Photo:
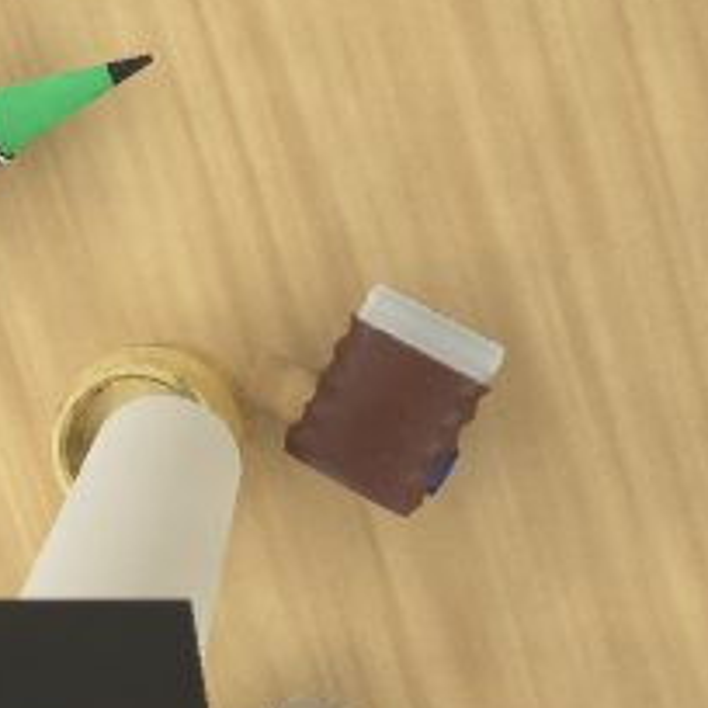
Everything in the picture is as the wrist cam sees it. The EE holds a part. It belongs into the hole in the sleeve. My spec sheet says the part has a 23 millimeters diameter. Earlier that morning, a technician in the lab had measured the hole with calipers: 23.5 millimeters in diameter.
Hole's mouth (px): (133, 451)
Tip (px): (165, 465)
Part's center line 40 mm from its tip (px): (122, 593)
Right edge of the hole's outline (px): (204, 454)
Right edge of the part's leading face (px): (240, 466)
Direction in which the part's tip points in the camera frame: [0.19, -0.43, 0.88]
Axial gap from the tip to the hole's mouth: 9.5 mm
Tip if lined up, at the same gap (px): (119, 460)

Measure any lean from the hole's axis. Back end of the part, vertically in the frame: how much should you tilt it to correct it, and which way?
15°, up

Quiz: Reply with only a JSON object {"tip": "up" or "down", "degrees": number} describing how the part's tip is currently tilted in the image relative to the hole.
{"tip": "up", "degrees": 15}

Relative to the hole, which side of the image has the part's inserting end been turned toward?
Left

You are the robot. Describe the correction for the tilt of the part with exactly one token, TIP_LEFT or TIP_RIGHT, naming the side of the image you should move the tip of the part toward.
TIP_RIGHT

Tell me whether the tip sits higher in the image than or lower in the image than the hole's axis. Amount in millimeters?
Lower, 0.4 mm
